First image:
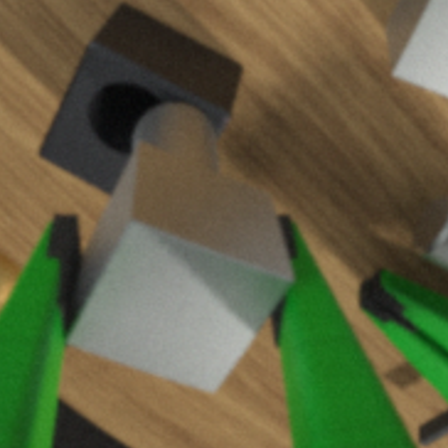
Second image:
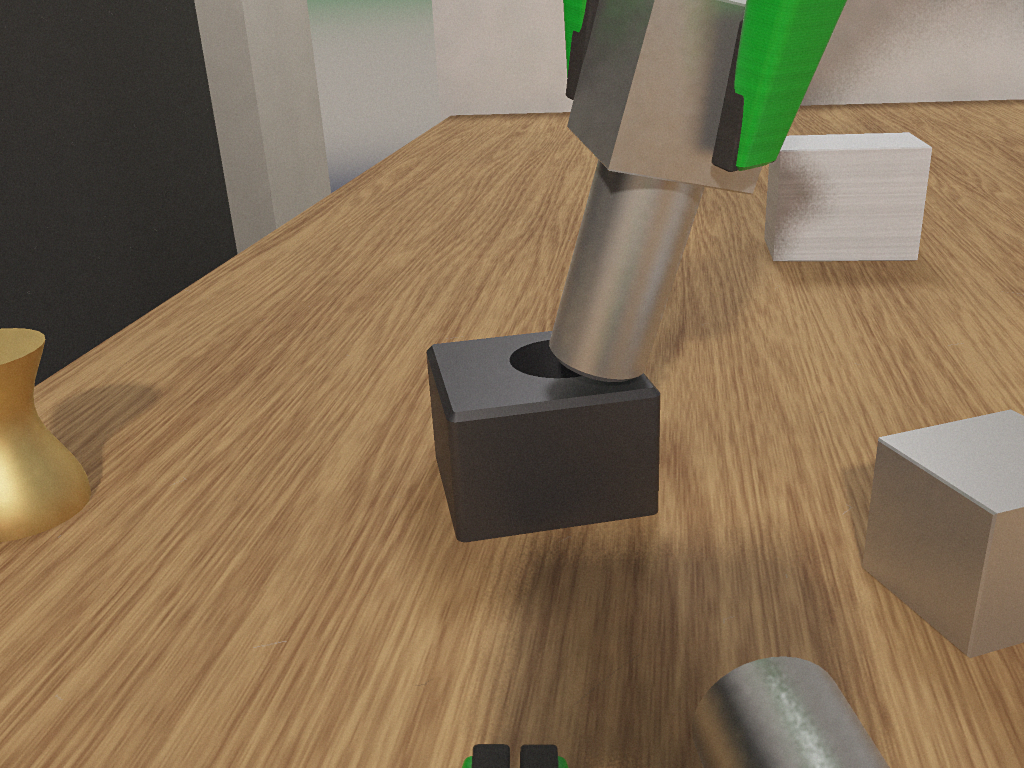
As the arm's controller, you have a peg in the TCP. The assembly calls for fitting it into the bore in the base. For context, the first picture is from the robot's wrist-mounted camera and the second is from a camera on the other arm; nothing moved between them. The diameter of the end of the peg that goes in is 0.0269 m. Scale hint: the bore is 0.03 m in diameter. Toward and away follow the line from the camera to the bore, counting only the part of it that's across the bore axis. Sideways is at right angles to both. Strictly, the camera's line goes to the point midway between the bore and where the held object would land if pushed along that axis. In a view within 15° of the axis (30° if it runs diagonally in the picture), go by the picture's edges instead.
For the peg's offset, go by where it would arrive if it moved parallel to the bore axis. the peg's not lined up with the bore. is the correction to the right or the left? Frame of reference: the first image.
to the left

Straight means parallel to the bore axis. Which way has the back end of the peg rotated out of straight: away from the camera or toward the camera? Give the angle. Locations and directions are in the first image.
Toward the camera, 13.9°

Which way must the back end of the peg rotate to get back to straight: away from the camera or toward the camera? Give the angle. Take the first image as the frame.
Away from the camera, 13.9°

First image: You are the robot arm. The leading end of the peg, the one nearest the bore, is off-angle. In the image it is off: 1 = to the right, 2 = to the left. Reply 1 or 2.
2

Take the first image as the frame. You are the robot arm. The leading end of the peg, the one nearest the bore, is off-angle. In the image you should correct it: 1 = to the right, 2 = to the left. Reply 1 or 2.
1
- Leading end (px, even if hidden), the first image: x=174, y=138
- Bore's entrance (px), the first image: x=128, y=120
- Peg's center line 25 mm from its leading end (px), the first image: x=174, y=171
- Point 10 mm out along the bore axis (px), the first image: x=120, y=135
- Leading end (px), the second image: x=595, y=361
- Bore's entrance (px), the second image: x=561, y=357
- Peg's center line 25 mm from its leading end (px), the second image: x=620, y=276
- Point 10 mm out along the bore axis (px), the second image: x=560, y=324
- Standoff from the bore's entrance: 5 mm
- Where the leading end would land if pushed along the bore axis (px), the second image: x=595, y=376
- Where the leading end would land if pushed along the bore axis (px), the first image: x=177, y=130
